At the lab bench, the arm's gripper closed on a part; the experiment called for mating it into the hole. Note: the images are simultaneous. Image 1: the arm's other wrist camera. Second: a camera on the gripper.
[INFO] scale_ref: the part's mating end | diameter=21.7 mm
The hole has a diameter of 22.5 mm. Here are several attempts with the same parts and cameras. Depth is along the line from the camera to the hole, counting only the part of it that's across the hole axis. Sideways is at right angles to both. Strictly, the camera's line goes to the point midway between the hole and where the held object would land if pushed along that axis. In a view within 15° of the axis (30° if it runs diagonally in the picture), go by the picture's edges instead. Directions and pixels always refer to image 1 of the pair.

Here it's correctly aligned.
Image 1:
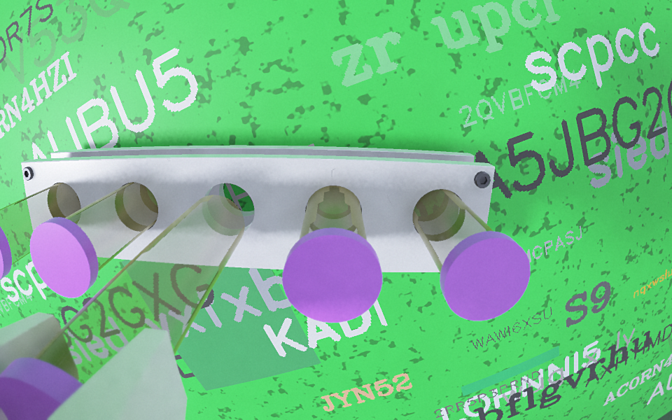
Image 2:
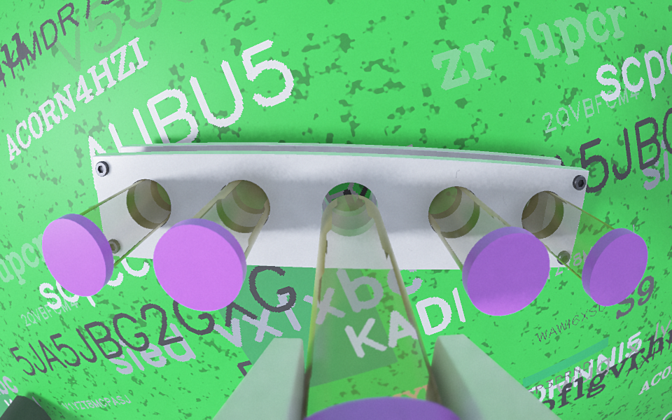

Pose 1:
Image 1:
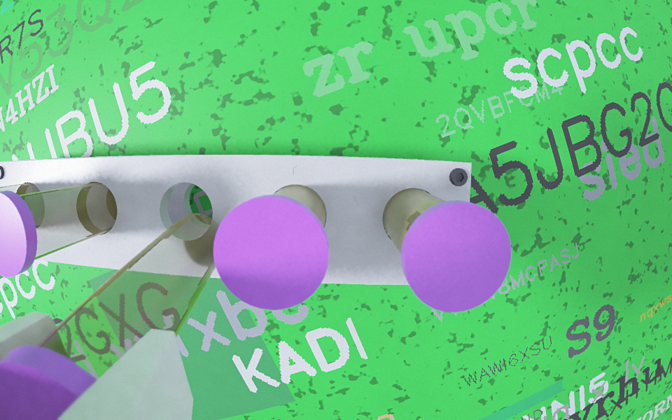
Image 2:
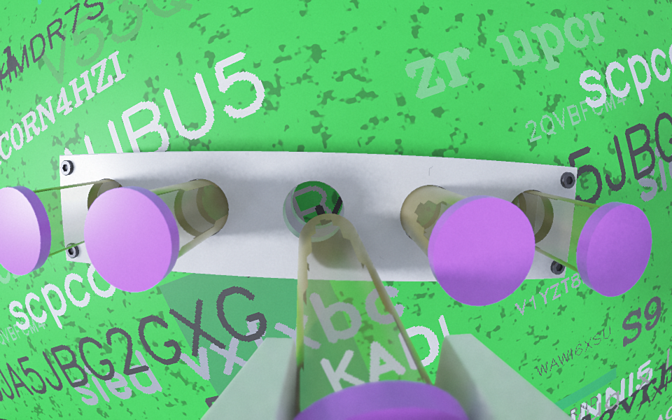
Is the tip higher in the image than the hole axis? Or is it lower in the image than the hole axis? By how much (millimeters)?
lower, 12.0 mm

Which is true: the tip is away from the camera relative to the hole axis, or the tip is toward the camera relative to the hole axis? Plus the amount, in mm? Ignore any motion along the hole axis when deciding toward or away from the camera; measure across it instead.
toward, 0.3 mm

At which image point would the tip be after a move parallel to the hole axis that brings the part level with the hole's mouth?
(200, 239)

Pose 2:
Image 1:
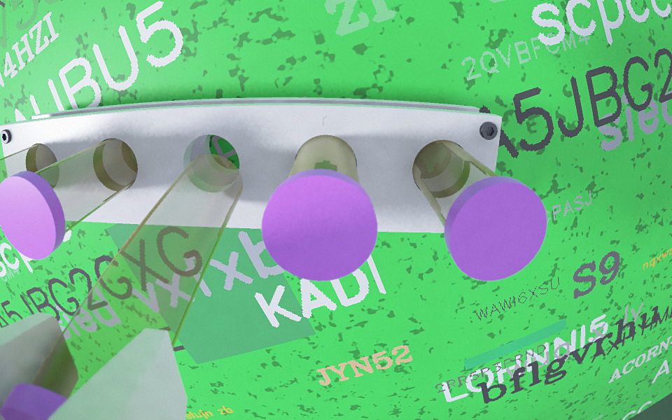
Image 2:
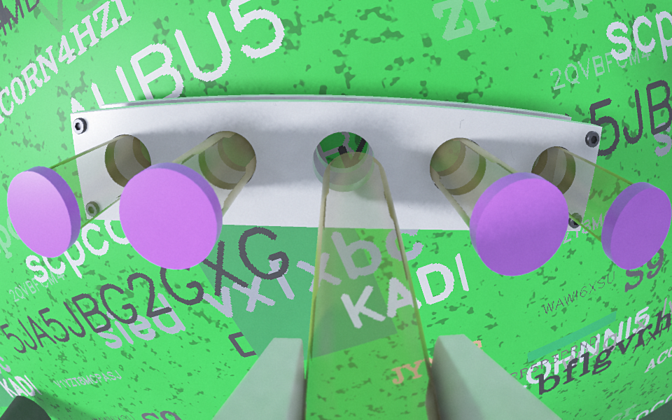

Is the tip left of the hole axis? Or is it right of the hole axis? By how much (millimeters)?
right, 3.6 mm

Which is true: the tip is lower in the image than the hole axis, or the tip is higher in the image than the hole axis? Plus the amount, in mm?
lower, 4.1 mm

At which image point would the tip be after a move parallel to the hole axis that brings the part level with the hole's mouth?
(220, 174)
